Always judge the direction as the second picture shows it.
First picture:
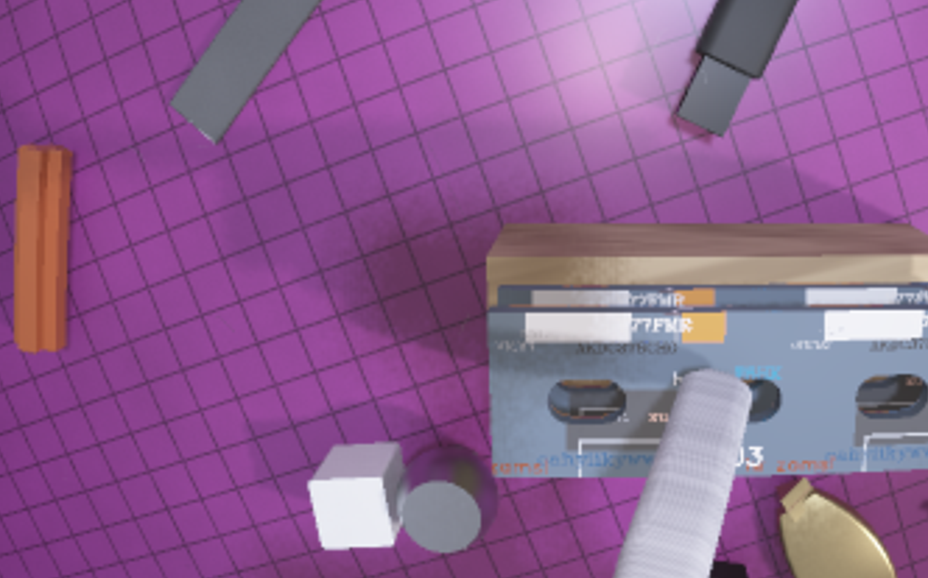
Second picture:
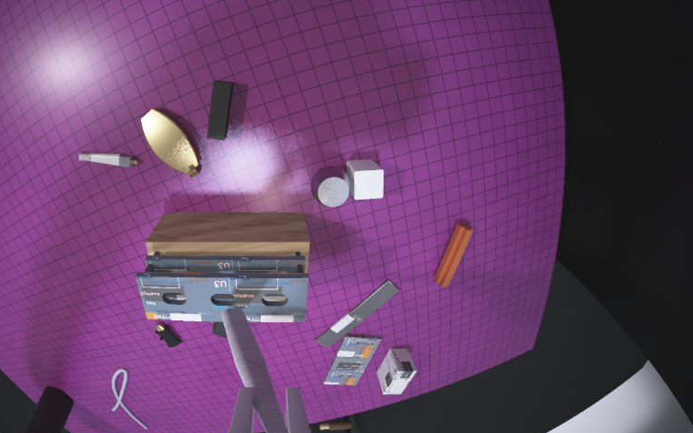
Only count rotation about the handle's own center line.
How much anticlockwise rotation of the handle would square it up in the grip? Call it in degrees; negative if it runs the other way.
8
